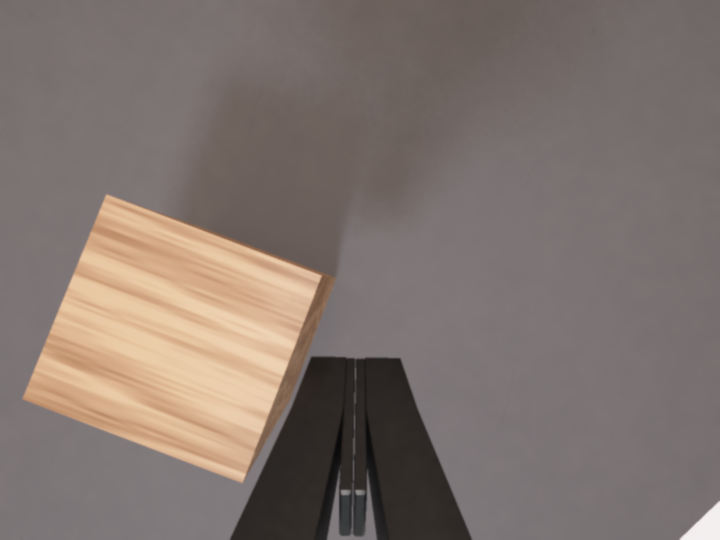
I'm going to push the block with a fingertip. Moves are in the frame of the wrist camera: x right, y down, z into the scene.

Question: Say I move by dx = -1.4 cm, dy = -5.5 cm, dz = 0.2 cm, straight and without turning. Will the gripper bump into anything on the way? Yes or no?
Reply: Yes

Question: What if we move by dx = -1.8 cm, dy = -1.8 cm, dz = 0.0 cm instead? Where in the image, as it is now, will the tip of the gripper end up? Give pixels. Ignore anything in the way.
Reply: [290, 311]

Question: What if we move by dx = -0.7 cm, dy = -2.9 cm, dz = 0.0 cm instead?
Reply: [330, 269]

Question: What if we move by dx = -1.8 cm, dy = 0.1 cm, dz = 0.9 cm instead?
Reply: [295, 370]
